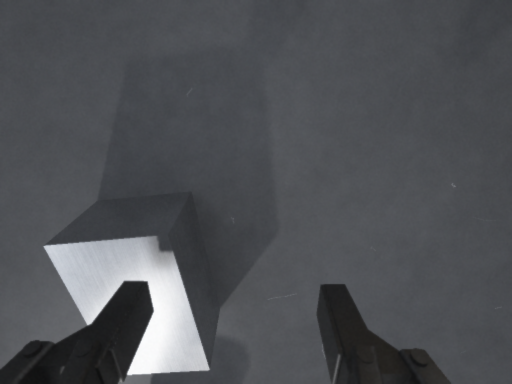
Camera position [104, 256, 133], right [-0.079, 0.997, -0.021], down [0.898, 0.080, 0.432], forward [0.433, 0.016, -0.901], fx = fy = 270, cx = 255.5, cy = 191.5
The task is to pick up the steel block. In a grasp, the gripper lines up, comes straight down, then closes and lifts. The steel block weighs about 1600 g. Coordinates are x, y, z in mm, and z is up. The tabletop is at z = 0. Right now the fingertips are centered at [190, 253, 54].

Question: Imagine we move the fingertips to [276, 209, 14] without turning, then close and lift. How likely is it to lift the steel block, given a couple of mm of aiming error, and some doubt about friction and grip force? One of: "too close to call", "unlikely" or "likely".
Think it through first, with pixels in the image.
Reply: Open fingertips: [119, 338] and [219, 340]
Their height above the table: 14 mm
Way in: clear.
The fingers overlap it by 27 mm from their tips.
They meet a corner or a slope.
That's too steep for friction to hold.
Answer: unlikely

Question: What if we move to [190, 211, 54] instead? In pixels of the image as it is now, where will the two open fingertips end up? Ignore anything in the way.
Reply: [47, 288] and [213, 291]

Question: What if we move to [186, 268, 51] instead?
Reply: [191, 288] and [357, 291]

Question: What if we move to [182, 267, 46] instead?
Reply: [190, 270] and [352, 273]

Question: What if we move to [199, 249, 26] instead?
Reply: [166, 265] and [298, 267]

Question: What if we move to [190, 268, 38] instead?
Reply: [198, 271] and [345, 274]

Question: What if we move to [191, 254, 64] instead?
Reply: [146, 320] and [327, 324]

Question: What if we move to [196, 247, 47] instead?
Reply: [145, 293] and [300, 296]
